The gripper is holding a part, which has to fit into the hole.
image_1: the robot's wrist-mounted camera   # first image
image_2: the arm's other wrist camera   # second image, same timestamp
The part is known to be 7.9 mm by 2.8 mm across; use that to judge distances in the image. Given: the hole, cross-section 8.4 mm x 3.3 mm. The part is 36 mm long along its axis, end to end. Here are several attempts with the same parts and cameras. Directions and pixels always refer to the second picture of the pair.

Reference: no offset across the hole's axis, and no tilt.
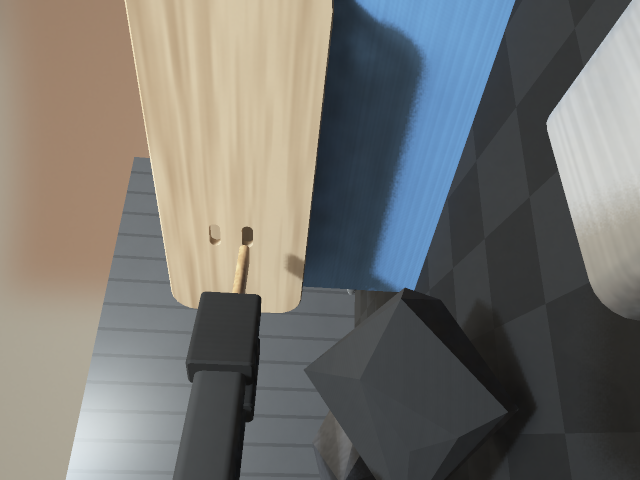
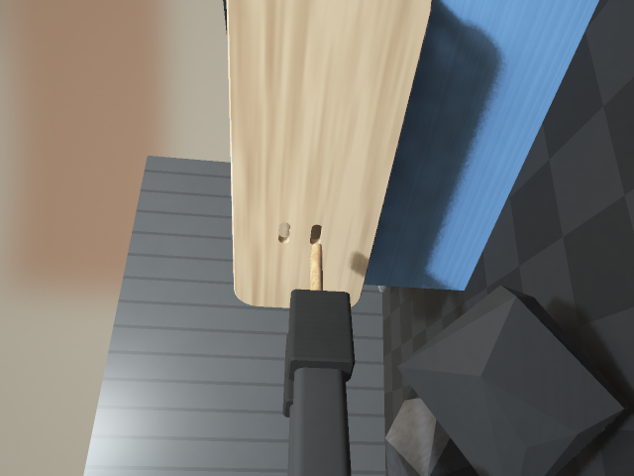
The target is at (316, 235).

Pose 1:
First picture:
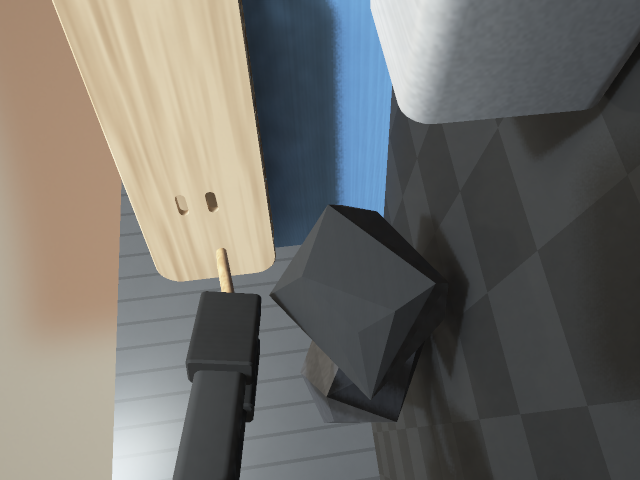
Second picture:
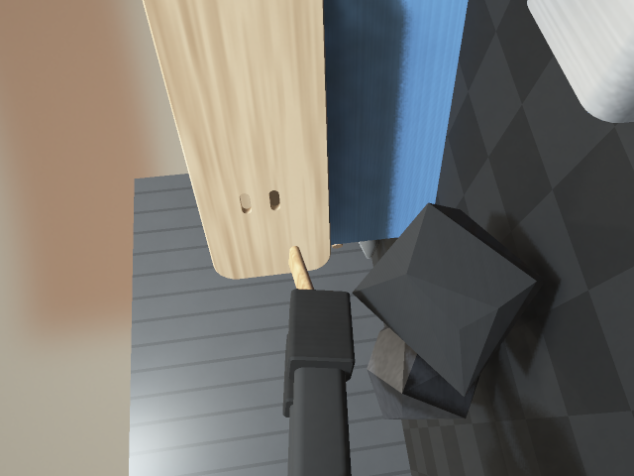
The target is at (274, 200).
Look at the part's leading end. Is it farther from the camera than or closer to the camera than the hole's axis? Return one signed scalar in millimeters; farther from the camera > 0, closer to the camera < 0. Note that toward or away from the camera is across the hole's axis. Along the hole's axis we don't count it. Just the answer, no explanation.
0.0

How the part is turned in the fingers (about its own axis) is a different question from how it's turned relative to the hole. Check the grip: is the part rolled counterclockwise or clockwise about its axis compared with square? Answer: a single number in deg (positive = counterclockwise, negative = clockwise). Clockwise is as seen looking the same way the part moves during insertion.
0

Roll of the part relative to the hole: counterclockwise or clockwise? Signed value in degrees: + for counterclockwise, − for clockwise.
-8
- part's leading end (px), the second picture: (293, 256)

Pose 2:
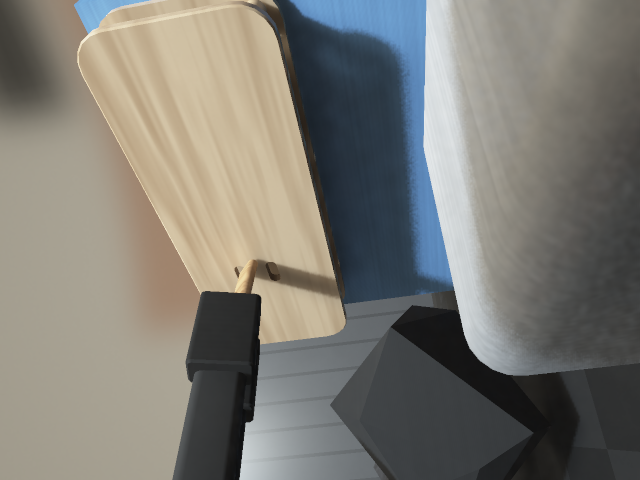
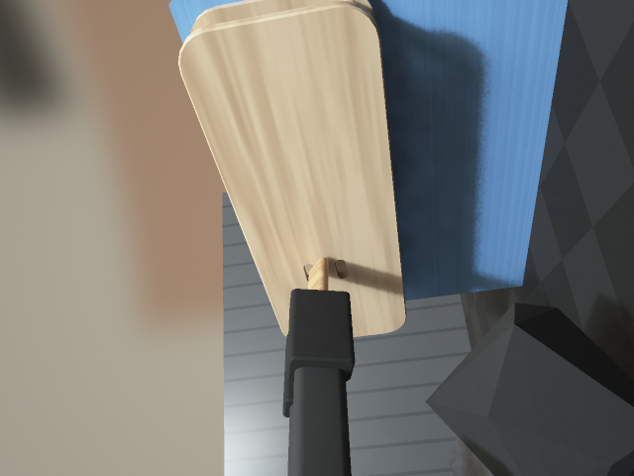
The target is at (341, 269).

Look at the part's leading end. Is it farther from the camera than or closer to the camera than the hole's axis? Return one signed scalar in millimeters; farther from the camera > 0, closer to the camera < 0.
-2.7

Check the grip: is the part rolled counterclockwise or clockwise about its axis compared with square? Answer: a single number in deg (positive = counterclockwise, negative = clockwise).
-28

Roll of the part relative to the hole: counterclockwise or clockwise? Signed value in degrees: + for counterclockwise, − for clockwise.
-44
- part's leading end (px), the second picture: (318, 267)
